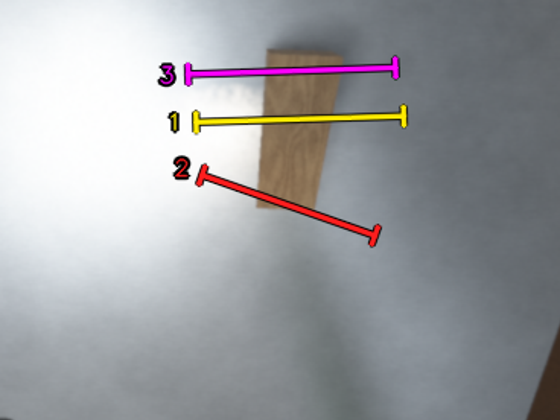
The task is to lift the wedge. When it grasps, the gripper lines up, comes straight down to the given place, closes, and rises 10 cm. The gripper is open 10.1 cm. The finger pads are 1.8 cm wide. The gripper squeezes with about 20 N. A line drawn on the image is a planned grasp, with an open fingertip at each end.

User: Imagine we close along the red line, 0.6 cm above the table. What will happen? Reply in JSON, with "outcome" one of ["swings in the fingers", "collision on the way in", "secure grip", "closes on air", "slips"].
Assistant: {"outcome": "slips"}
